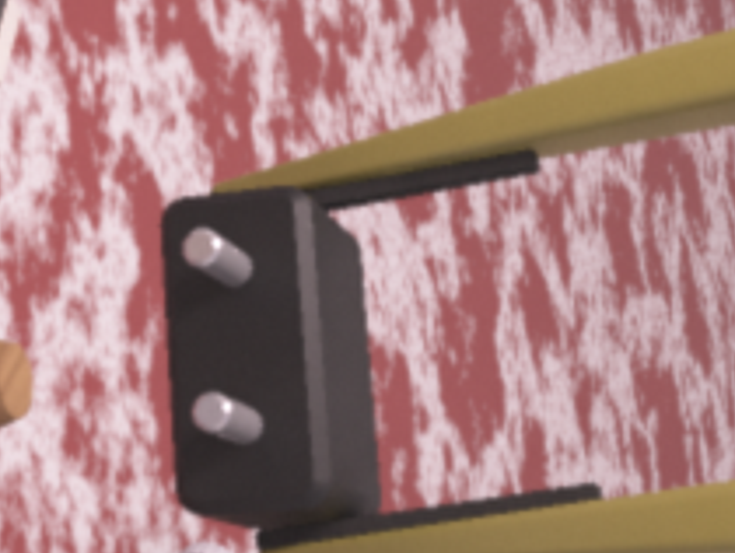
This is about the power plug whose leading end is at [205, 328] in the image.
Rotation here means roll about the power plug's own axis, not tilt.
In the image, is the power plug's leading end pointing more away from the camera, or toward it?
toward

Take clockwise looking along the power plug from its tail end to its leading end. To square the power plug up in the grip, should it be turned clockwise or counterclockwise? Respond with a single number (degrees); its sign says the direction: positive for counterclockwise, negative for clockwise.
-5

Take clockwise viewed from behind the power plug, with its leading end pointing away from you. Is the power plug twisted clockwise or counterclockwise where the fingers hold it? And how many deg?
counterclockwise, 5°
